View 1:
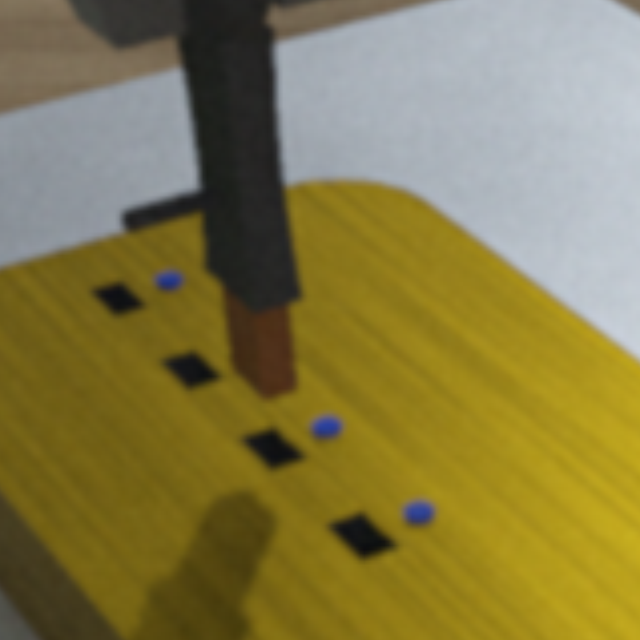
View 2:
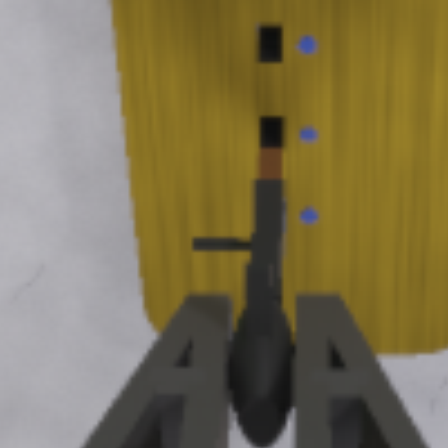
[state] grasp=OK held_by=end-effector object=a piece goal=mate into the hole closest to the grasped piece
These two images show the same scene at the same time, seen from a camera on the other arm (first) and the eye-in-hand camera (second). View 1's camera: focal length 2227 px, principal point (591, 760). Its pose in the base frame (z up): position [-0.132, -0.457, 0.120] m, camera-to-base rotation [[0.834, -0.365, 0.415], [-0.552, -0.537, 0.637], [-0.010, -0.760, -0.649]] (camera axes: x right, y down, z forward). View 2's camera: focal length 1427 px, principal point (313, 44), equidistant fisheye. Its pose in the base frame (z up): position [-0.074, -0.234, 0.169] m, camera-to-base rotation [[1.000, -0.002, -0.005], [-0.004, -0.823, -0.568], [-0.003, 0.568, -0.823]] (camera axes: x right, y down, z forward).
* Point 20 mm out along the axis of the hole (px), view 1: (239, 175)
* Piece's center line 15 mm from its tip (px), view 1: (240, 172)
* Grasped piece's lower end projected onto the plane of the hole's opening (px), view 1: (273, 448)
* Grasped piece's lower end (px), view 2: (271, 162)
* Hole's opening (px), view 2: (272, 133)
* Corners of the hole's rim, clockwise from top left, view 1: (237, 438), (274, 425), (308, 458), (271, 471)

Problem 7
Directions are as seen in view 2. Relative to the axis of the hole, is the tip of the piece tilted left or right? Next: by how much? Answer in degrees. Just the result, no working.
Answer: 0 deg
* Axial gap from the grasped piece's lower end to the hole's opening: 5 mm

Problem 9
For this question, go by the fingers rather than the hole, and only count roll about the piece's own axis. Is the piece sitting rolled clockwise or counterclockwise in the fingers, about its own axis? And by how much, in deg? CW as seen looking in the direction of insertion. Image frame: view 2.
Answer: 0 deg
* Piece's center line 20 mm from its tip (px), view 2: (266, 285)
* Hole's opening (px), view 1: (272, 448)
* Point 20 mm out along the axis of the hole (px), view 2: (267, 250)
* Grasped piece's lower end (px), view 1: (265, 381)
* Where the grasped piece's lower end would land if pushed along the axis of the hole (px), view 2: (272, 133)
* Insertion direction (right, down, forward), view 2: [0.00, -0.57, 0.82]
